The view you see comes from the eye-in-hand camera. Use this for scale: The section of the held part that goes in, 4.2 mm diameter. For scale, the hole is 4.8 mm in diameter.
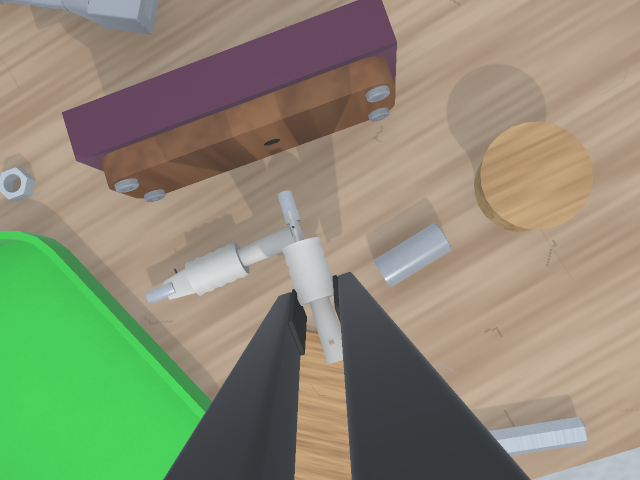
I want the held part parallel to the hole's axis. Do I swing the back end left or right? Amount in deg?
0 degrees
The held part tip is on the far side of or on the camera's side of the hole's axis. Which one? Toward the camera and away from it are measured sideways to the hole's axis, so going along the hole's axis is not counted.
Camera's side
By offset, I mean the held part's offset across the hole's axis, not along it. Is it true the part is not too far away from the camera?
Yes
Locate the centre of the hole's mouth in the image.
(272, 142)
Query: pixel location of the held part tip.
(284, 192)
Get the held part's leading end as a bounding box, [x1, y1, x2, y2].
[277, 190, 290, 195]
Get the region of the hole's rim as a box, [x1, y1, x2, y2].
[264, 138, 279, 145]
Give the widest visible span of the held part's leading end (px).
14
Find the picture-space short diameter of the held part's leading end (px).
3
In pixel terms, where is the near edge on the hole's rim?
(271, 140)
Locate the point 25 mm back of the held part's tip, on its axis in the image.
(310, 274)
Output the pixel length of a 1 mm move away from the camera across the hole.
0.9
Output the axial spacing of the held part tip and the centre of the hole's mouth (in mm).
16.2
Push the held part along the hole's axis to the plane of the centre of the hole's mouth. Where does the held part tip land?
(266, 141)
